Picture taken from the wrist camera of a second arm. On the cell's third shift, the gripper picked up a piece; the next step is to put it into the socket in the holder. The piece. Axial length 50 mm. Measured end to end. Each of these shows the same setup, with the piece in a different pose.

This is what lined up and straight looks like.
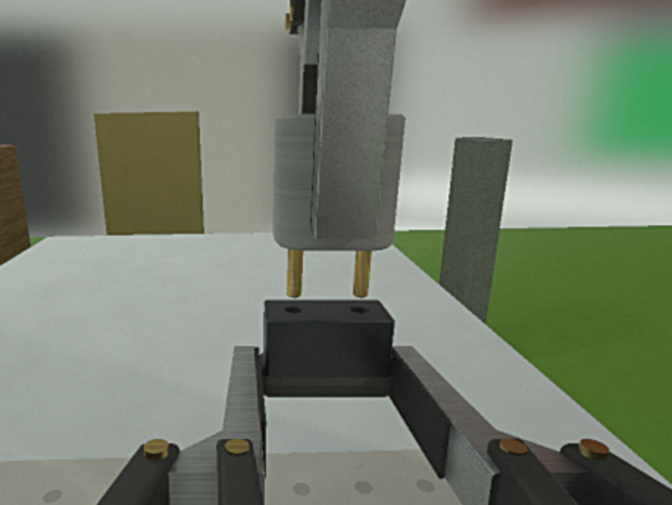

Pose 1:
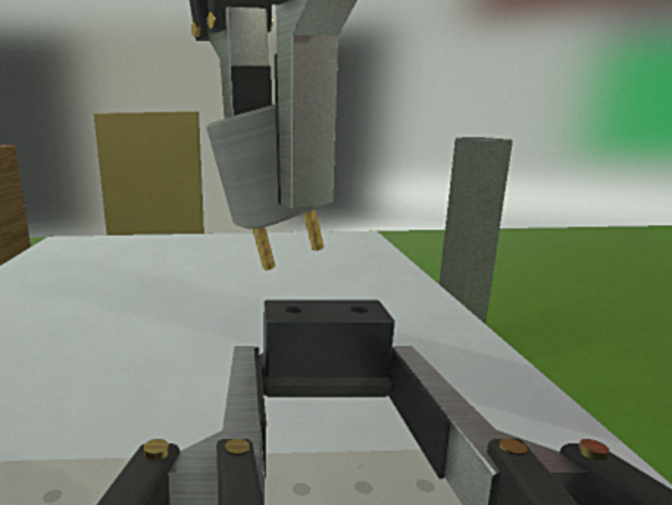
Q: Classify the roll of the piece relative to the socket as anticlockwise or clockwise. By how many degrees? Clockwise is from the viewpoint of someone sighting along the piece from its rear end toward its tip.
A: anticlockwise, 22°
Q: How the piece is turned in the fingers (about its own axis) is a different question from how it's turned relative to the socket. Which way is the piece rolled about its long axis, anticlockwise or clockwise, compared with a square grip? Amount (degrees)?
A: clockwise, 4°
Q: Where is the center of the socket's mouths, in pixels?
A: (326, 309)
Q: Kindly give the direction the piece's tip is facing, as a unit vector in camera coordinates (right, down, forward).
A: [0.26, 0.92, 0.29]
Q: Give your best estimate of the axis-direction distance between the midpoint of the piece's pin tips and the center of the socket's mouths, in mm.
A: 7.6 mm

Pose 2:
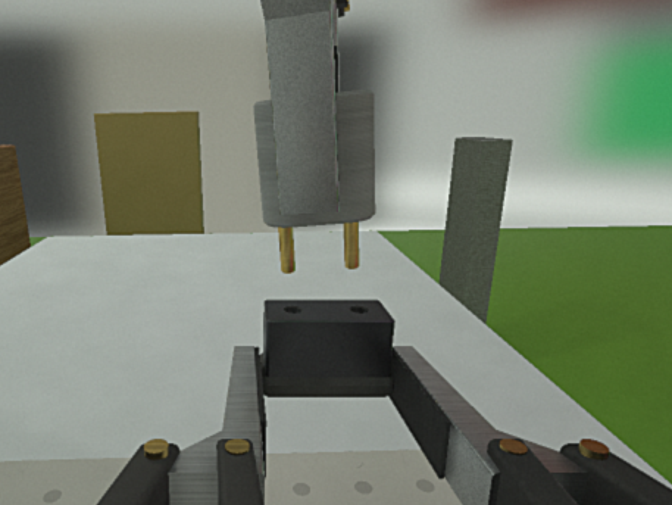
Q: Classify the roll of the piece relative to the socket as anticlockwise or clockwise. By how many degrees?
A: clockwise, 5°
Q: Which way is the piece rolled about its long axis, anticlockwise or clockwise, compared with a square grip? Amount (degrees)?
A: anticlockwise, 9°
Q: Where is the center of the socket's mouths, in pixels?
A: (326, 309)
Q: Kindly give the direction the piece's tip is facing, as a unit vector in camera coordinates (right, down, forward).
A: [0.10, 0.95, 0.30]
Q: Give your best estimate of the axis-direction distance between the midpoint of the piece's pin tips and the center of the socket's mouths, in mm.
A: 9.2 mm

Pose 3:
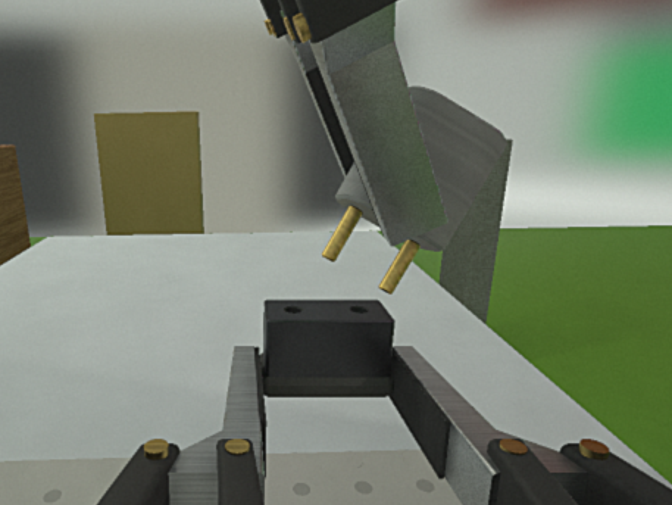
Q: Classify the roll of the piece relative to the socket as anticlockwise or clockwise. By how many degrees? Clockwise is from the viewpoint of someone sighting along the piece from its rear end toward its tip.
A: clockwise, 1°
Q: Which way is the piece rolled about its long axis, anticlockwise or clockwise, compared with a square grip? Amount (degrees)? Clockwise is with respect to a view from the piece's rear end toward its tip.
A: clockwise, 10°
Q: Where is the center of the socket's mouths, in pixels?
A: (326, 309)
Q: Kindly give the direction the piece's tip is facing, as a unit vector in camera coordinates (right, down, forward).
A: [-0.49, 0.87, 0.08]
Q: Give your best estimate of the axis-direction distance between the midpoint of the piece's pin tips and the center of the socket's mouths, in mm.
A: 10.3 mm

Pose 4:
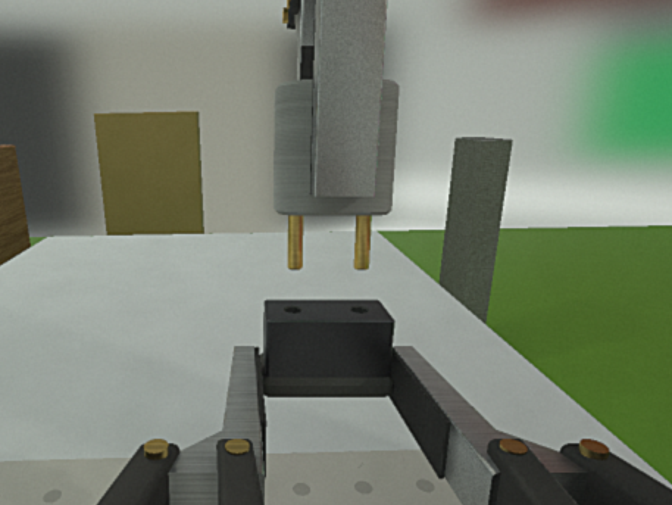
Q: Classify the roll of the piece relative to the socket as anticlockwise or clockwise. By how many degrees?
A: clockwise, 2°
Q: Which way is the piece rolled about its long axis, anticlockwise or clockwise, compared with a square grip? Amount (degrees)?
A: clockwise, 2°
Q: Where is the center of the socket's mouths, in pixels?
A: (326, 309)
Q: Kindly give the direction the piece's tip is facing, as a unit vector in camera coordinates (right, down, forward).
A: [0.00, 0.98, 0.20]
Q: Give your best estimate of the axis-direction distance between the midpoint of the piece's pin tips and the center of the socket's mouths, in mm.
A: 11.5 mm

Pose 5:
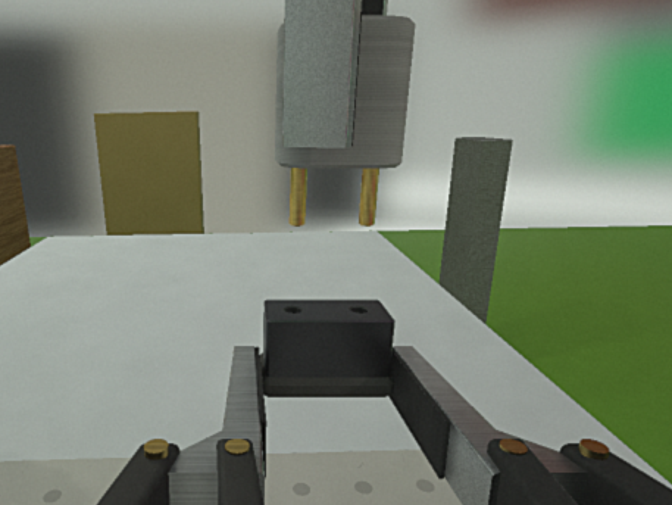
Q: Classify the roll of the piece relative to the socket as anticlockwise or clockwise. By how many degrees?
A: 0°
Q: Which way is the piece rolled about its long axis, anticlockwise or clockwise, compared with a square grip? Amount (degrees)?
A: anticlockwise, 23°
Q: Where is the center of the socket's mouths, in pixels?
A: (326, 309)
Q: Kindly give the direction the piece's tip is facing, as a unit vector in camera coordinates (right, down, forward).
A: [0.00, 0.96, 0.30]
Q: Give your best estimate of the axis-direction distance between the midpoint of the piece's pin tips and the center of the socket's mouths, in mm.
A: 24.8 mm
